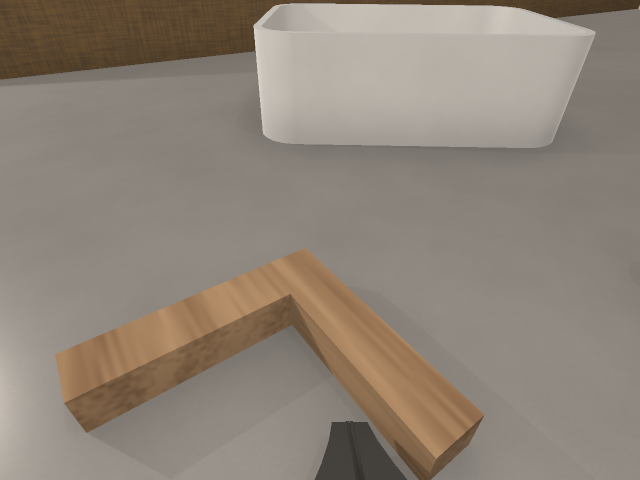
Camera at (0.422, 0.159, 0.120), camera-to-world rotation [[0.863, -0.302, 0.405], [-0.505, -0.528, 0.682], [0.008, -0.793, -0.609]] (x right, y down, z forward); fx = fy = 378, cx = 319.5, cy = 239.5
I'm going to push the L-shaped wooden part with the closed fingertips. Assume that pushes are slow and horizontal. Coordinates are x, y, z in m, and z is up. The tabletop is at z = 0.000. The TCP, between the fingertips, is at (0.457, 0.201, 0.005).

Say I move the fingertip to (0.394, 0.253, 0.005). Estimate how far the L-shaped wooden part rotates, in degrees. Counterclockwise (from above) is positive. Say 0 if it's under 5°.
-9
